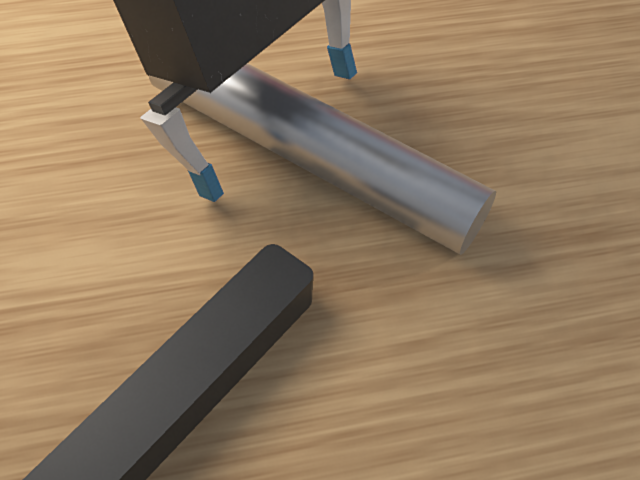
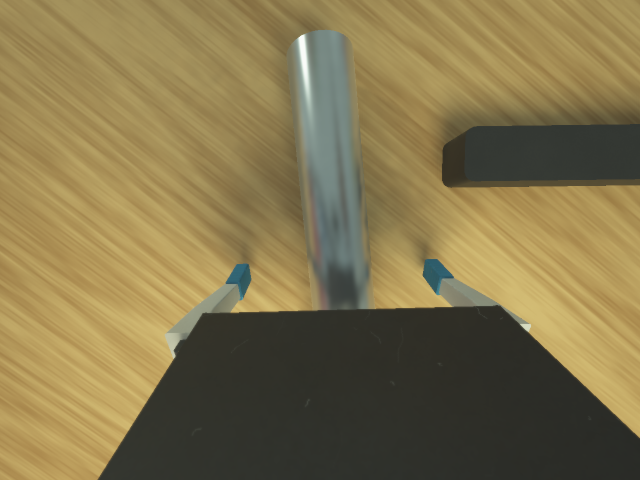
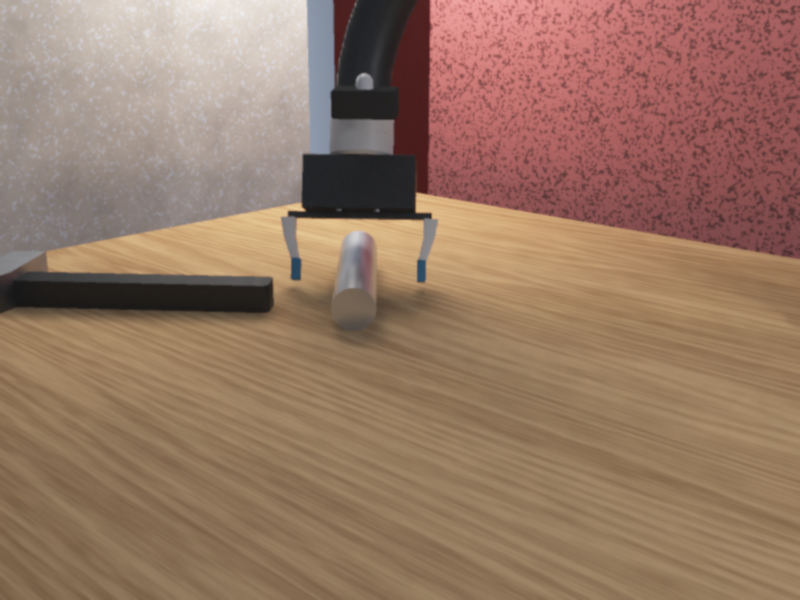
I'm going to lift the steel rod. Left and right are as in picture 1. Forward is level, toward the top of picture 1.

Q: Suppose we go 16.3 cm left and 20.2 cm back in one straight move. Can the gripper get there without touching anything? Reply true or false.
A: false
